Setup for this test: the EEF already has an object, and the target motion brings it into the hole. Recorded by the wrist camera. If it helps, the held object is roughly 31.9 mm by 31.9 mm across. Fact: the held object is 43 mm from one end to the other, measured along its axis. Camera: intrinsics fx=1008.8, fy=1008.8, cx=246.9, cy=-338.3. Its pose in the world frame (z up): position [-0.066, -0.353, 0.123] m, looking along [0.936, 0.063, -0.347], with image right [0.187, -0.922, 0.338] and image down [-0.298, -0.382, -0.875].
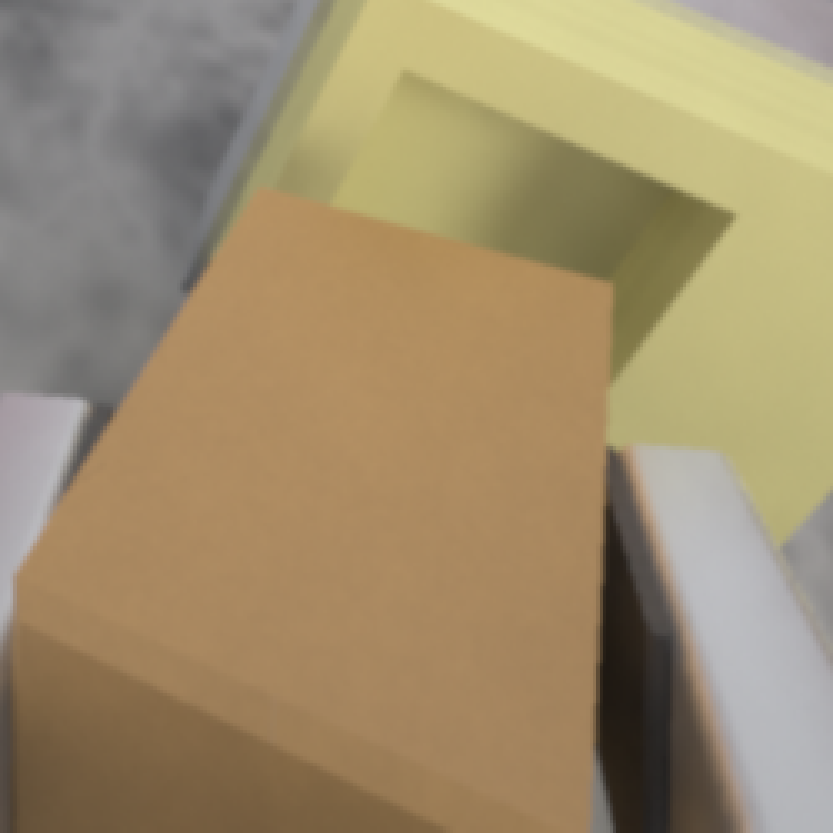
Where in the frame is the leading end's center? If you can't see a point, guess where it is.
(418, 385)

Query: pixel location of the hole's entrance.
(493, 259)

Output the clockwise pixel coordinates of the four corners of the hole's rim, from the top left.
(403, 68), (738, 214), (576, 433), (280, 299)

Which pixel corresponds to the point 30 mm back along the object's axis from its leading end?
(322, 728)

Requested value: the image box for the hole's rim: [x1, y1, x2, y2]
[280, 68, 738, 433]

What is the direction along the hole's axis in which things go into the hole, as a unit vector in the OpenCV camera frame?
[0.19, -0.30, 0.94]

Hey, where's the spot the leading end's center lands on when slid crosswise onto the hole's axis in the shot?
(499, 389)

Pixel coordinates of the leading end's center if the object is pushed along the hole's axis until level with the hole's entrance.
(422, 258)

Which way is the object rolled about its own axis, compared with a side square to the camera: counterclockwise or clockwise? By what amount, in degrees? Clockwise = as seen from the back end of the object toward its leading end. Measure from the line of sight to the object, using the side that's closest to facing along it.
Counterclockwise, 11°

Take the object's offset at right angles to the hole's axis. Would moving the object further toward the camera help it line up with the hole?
Yes

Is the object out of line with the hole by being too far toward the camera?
No

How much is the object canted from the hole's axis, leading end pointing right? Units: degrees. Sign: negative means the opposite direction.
10

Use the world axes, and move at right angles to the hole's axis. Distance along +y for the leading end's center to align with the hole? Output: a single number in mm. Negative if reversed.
-6.4

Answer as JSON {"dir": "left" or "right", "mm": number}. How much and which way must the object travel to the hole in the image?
{"dir": "right", "mm": 7.4}

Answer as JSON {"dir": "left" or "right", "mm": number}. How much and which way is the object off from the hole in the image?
{"dir": "left", "mm": 7.4}

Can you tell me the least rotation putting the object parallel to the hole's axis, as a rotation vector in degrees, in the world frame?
[0, -8, 14]

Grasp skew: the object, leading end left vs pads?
No

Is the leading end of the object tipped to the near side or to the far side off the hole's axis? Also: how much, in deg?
Far side, 13°

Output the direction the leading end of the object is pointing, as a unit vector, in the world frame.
[0.96, -0.25, -0.13]

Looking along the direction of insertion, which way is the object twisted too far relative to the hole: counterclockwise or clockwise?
counterclockwise

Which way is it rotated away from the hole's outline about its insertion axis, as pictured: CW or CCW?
CCW
